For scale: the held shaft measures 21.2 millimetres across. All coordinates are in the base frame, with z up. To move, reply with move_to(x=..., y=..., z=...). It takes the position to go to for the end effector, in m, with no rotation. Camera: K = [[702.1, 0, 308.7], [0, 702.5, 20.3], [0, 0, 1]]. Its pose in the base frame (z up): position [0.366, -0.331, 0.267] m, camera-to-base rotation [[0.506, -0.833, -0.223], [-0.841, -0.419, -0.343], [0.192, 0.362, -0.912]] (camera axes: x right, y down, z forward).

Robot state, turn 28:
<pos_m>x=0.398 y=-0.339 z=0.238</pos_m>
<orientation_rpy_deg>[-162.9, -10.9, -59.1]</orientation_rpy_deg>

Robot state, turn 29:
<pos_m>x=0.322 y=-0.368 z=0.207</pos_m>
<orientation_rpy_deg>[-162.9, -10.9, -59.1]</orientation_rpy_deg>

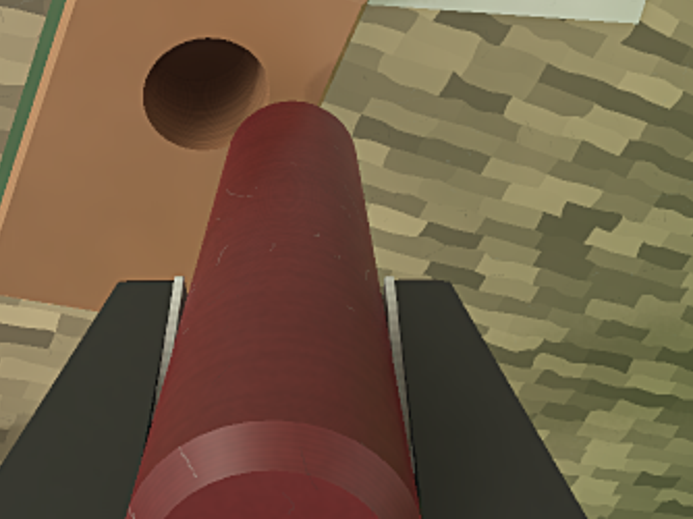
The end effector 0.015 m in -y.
move_to(x=0.322, y=-0.383, z=0.207)

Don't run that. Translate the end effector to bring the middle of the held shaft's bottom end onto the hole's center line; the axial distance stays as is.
move_to(x=0.322, y=-0.353, z=0.207)

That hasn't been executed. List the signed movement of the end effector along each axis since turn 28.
x=-0.076 y=-0.029 z=-0.031
